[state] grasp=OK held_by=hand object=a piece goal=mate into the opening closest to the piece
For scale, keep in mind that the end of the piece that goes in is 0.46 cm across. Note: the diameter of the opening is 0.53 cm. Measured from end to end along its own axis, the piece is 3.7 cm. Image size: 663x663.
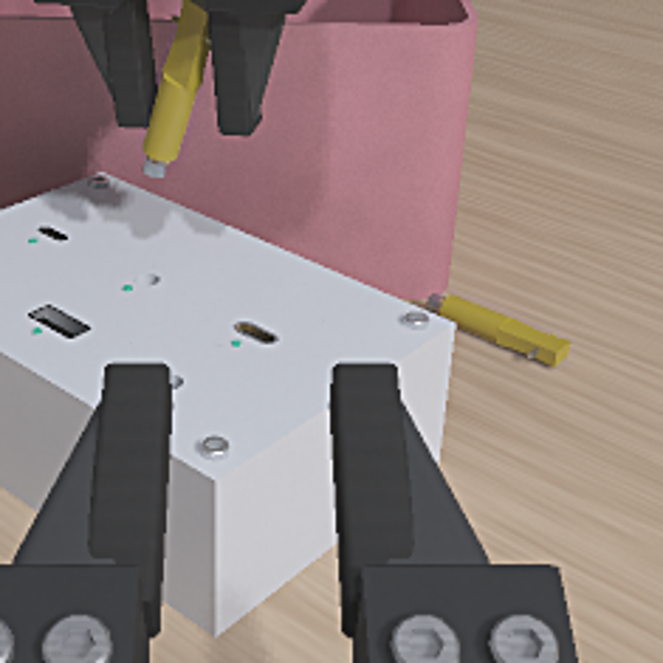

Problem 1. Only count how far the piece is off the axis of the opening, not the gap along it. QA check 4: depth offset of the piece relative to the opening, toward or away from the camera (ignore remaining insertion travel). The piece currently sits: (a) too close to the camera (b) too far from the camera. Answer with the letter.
b
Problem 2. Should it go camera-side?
Yes.
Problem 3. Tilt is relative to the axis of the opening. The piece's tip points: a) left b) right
a
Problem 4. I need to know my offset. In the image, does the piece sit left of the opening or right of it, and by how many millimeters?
Right of it, 1.9 mm
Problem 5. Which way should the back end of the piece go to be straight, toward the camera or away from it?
Away from the camera, by 7.3°.
